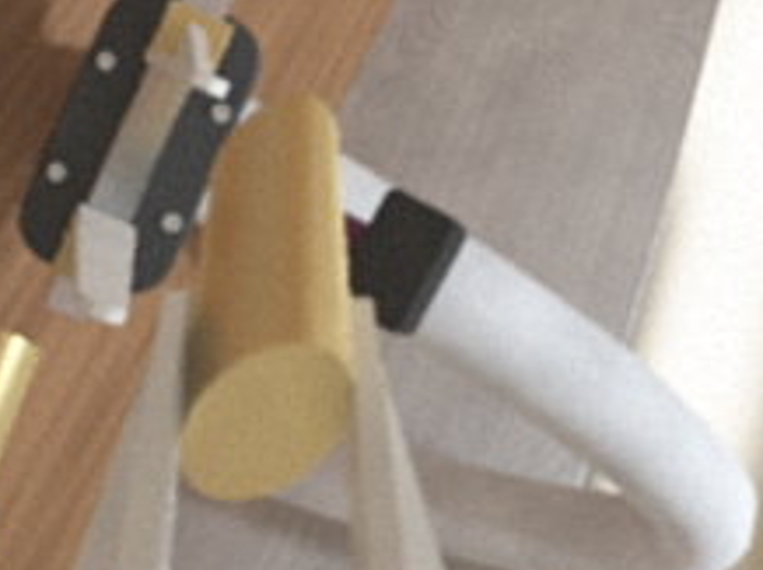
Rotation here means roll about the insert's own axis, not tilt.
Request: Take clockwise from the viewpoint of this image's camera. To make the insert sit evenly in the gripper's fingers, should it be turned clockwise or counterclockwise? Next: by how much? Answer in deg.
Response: 26.3° counterclockwise
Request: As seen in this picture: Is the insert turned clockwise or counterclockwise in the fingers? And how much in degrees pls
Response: 26.3° clockwise
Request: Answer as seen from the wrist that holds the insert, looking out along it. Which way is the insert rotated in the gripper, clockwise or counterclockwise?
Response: clockwise
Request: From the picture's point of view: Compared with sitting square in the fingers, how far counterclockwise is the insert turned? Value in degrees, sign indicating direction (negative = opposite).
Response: -26.3
